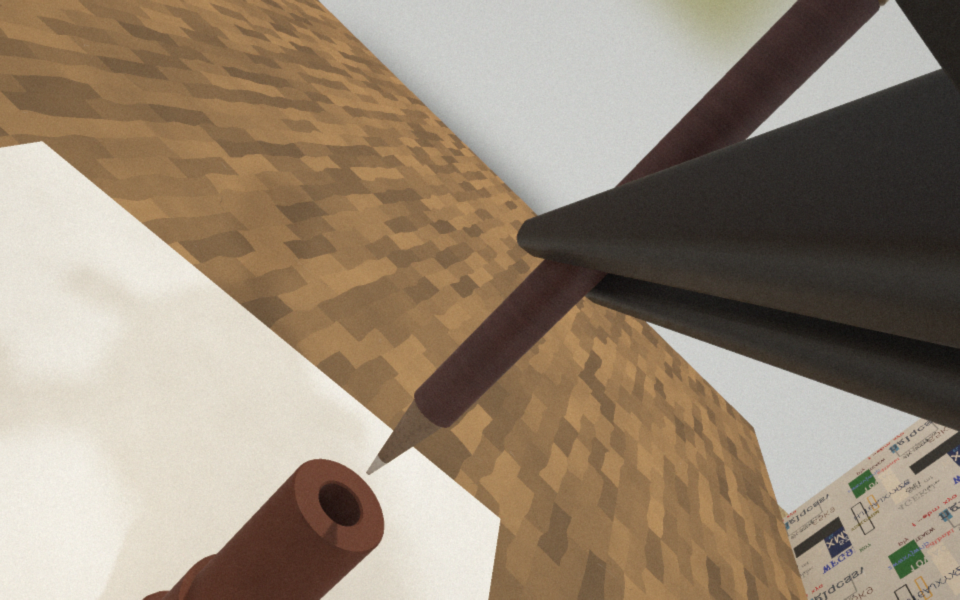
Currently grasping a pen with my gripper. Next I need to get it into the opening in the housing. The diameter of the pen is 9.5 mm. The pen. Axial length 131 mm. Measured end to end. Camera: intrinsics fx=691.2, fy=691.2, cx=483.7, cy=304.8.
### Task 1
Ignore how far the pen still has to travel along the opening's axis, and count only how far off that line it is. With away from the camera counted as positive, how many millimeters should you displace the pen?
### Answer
-1.3 mm

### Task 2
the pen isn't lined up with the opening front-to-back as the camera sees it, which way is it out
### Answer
back, away from the camera
